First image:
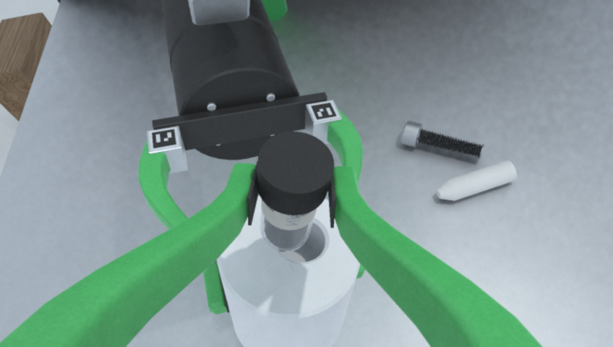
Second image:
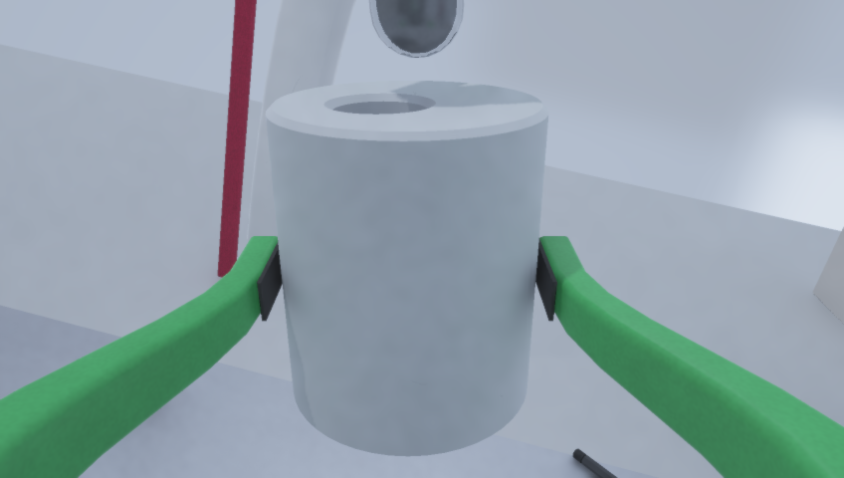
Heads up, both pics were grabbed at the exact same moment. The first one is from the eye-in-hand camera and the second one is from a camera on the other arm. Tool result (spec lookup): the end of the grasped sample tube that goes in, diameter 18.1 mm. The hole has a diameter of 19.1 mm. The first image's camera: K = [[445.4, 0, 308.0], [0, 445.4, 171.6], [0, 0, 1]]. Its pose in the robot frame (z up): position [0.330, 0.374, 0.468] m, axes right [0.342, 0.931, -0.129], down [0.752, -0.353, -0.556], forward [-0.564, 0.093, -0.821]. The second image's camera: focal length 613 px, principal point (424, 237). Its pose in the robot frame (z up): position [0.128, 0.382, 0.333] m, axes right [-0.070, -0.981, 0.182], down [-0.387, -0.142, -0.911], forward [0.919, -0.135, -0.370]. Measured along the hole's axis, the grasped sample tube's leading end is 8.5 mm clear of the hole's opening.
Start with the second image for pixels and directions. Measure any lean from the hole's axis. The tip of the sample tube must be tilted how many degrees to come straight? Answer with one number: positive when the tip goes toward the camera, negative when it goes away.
-4°
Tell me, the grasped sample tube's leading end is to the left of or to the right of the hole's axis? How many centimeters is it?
right, 0.80 cm
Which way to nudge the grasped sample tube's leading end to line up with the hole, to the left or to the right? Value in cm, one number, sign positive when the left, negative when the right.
+0.80
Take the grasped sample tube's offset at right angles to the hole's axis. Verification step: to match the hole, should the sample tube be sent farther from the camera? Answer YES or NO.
NO
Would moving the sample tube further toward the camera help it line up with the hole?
Yes
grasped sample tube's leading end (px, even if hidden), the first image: (283, 237)
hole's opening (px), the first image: (301, 238)
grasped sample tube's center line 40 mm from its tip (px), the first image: (293, 177)
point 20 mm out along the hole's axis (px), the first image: (303, 210)
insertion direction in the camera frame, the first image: [-0.04, 0.61, 0.79]
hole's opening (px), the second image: (380, 102)
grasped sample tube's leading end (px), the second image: (419, 57)
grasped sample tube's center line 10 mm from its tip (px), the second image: (416, 2)
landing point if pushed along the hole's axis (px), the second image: (420, 100)
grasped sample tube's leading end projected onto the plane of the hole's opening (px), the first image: (283, 248)
